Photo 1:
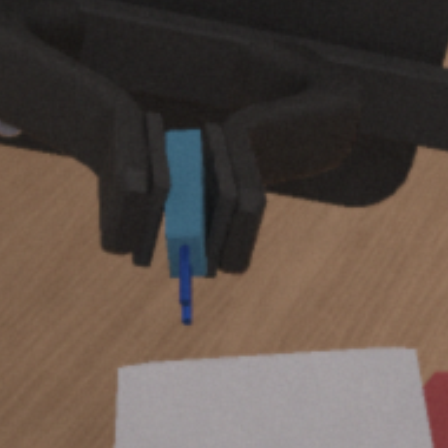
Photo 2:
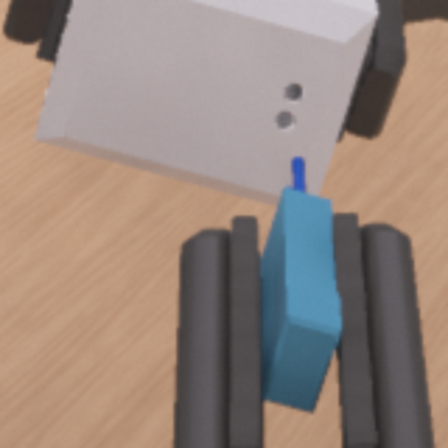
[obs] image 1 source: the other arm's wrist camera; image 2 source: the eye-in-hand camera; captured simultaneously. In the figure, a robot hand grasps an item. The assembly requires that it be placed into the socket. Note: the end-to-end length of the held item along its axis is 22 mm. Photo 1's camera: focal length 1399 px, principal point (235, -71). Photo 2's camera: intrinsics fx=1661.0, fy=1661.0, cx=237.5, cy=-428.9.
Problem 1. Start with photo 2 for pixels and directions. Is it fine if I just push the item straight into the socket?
Yes. It's lined up and straight, so guide it straight in.
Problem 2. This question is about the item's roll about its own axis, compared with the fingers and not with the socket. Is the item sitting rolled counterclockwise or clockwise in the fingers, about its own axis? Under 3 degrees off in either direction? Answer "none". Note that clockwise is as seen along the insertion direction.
Clockwise
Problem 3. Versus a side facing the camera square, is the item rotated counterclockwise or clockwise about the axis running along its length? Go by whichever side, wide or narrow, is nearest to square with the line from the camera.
Clockwise
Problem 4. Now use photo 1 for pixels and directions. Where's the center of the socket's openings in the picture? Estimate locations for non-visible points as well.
(187, 411)
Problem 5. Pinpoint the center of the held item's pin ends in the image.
(186, 312)
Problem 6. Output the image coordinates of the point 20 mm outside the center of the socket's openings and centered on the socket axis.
(186, 240)
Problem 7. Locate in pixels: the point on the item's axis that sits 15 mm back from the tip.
(185, 198)
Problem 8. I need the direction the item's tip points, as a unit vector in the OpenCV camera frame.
[0.03, 0.54, -0.84]
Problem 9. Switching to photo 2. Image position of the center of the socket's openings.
(289, 107)
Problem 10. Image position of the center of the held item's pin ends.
(293, 177)
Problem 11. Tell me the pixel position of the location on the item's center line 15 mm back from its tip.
(297, 297)
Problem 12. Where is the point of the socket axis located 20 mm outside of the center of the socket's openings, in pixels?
(294, 245)
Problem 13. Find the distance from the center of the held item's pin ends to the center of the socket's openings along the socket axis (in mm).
10.9
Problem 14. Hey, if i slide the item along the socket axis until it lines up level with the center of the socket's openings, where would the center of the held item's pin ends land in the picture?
(290, 107)
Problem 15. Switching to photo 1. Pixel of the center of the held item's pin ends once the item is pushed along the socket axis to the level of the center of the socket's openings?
(186, 411)
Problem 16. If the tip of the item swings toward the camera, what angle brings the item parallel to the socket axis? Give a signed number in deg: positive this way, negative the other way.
-0.4
